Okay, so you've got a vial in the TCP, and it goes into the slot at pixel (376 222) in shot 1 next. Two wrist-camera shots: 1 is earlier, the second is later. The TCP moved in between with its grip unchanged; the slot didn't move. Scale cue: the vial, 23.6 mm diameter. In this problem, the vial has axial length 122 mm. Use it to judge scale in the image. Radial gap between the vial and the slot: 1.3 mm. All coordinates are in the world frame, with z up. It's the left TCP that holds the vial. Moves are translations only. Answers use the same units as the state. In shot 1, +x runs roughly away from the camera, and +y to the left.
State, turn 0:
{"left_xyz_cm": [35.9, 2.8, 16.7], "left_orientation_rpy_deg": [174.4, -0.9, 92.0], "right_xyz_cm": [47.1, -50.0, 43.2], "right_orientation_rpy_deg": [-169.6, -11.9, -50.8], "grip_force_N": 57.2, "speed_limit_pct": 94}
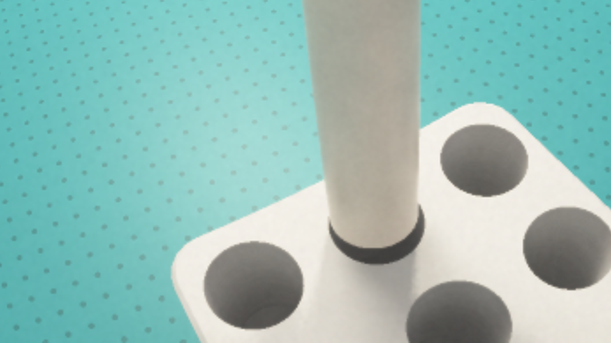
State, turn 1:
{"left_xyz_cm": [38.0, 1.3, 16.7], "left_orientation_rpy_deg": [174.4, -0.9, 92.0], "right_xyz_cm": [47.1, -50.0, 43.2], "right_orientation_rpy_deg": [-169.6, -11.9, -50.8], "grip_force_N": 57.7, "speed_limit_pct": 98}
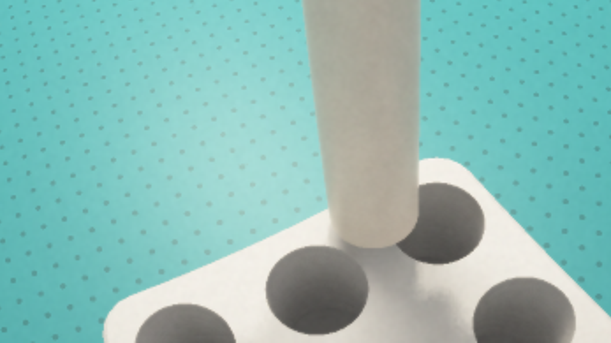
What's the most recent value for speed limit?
98%
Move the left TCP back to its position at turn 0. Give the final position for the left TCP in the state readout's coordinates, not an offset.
[35.9, 2.8, 16.7]
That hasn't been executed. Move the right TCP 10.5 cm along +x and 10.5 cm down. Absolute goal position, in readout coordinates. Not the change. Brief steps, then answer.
Now at [47.1, -50.0, 43.2]
Move by [10.5, 0.0, -10.5]
x: 47.1 + 10.5 = 57.6
y: -50.0 + 0.0 = -50.0
z: 43.2 - 10.5 = 32.7
Answer: [57.6, -50.0, 32.7]
